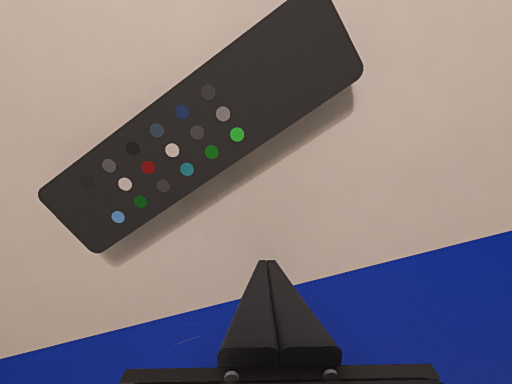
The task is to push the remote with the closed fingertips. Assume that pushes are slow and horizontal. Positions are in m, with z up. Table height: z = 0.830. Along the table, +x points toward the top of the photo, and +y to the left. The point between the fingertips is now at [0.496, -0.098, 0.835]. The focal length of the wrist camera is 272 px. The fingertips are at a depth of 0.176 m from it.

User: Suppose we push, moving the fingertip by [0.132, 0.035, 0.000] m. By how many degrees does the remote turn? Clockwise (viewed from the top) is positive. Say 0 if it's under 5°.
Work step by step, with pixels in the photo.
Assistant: The push goes from [266, 264] to [199, 33].
In the photo, it goes mostly up.
The center of mass is at [194, 134].
The push's line passes right of the center of mass.
Pushing up, right of the center of mass, turns it counterclockwise.
Answer: -38

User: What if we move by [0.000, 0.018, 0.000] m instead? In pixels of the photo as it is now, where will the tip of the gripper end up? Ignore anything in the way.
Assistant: [239, 264]
